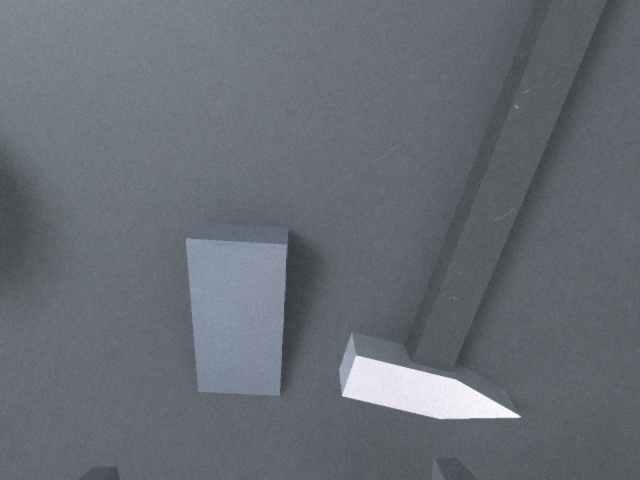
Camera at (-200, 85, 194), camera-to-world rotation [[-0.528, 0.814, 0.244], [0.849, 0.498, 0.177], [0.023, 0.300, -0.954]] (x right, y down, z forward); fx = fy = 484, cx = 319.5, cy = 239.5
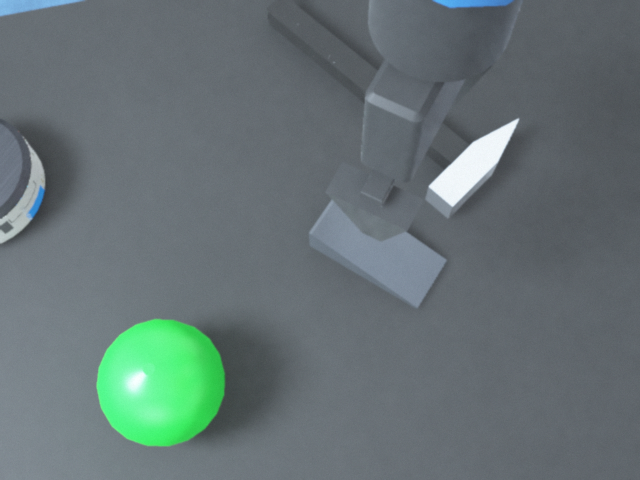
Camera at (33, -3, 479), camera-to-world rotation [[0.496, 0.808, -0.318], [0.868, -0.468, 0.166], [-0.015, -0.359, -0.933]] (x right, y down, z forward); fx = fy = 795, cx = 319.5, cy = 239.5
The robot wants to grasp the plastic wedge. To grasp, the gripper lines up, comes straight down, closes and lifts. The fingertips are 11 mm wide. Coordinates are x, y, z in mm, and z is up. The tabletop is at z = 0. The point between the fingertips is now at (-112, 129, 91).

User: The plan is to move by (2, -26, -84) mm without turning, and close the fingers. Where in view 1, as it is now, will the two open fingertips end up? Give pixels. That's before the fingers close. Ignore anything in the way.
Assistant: (135, 302) and (331, 298)

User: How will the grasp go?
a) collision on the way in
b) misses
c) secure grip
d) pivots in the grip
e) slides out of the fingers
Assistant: c

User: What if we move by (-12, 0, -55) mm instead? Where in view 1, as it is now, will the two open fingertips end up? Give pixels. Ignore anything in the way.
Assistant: (189, 341) and (415, 336)

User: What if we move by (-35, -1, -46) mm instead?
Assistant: (212, 300) and (457, 296)
